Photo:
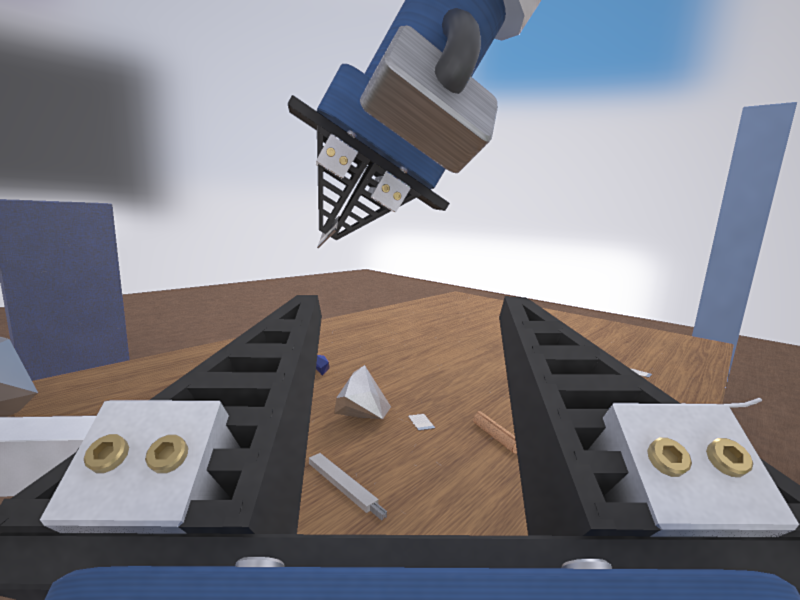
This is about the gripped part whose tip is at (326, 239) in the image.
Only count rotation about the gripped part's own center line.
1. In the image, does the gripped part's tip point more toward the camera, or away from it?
toward
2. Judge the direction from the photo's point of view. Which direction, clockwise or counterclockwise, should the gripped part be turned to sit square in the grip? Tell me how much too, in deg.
counterclockwise, 12.3 degrees
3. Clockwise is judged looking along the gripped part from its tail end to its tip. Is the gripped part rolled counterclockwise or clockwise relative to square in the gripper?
counterclockwise
